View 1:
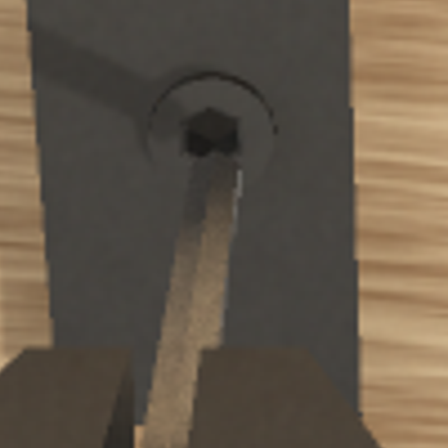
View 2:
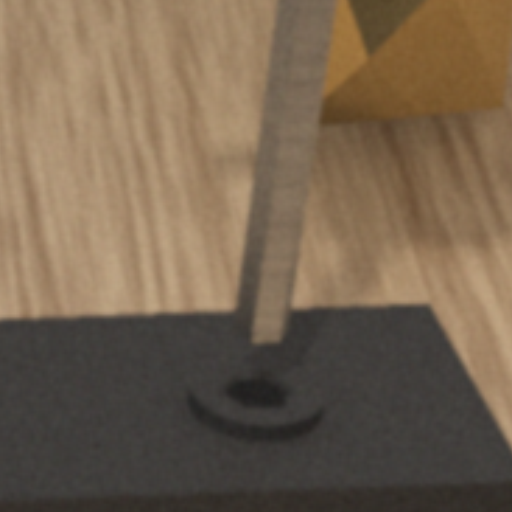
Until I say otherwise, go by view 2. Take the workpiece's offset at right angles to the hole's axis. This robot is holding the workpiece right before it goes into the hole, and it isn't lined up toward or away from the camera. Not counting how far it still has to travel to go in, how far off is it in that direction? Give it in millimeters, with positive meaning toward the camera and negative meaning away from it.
+0.8 mm
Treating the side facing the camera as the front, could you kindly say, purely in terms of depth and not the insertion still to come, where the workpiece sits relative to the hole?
In front of it
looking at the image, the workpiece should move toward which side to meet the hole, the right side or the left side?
the right side
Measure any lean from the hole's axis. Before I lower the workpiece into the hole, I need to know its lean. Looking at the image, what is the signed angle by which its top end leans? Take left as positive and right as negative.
2°
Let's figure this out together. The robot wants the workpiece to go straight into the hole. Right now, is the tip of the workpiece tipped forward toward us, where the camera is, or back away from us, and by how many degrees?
Forward toward us, 2 degrees.
